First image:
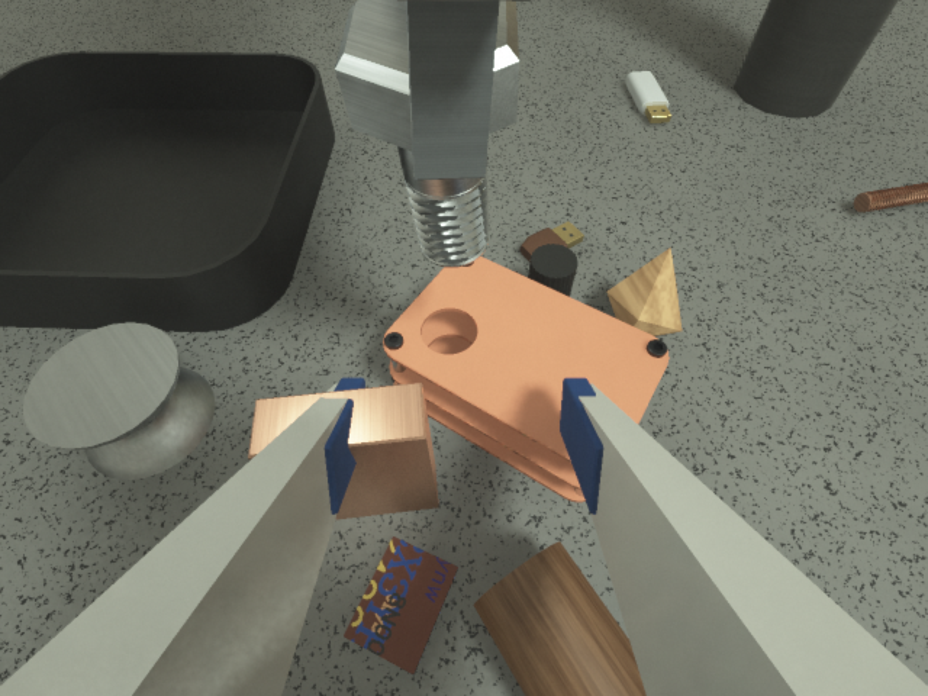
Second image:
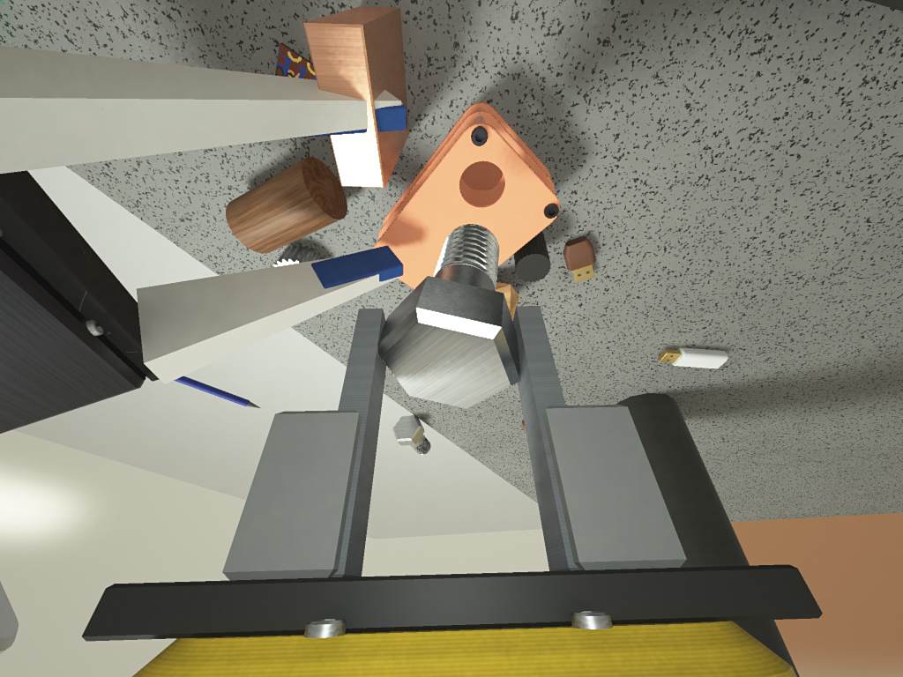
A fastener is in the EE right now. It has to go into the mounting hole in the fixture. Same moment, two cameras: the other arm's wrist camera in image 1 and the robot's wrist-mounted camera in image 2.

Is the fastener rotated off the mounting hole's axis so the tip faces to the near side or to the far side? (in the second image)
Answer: far side

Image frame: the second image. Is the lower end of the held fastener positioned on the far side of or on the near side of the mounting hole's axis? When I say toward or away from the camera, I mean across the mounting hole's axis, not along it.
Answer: far side

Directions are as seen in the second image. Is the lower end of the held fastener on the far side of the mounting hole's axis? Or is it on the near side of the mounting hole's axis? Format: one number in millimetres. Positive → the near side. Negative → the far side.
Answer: -2

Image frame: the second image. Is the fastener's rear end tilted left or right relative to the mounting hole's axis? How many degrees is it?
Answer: left, 5°

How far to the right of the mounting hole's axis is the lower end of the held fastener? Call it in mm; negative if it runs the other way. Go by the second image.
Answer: -3
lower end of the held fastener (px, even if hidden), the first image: [453, 240]
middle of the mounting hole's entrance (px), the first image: [449, 330]
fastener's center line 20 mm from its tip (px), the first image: [447, 185]
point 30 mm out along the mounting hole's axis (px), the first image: [445, 273]
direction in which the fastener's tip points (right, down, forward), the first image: [0.06, 0.47, 0.88]
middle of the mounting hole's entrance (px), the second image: [482, 185]
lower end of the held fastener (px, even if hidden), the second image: [471, 248]
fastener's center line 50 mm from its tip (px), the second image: [450, 349]
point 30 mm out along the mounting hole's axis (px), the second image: [481, 219]
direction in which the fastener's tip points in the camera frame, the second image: [0.15, -0.70, 0.70]
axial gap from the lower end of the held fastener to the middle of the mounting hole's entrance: 46 mm
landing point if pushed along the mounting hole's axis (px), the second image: [474, 190]
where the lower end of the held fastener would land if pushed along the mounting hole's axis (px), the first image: [457, 337]
